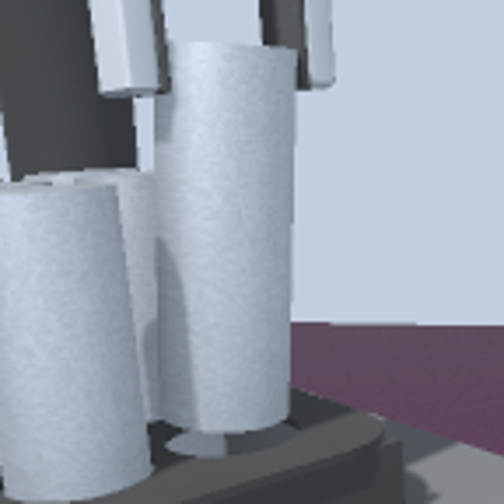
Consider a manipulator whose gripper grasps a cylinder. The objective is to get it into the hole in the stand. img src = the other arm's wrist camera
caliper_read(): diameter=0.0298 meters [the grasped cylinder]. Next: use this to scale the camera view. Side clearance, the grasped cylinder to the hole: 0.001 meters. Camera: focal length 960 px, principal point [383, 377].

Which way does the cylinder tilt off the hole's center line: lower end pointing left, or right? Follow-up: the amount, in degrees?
6° left
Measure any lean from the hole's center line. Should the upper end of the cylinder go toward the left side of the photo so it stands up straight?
Yes
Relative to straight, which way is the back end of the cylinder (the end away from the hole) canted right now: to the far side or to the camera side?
Camera side
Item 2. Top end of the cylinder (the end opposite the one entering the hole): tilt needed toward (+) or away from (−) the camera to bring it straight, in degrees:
-3°
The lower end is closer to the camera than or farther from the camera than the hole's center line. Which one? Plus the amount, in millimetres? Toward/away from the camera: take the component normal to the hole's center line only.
Can't tell exactly from this view: somewhere between 4.0 mm closer and 8.0 mm farther. I'd look again from closer, or from another side.
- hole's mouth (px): [232, 433]
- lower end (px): [224, 410]
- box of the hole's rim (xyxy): [163, 413, 300, 456]
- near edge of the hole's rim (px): [234, 455]
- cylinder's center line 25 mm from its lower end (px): [224, 305]
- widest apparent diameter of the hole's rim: 138 px
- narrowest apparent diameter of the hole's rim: 41 px
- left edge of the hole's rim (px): [163, 440]
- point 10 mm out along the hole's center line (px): [228, 392]
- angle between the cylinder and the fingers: 6°
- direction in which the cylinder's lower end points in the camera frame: [-0.05, 0.96, 0.28]
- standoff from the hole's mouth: 5.3 mm
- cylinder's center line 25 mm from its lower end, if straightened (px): [213, 305]
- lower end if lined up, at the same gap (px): [230, 411]
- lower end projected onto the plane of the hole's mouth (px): [226, 432]
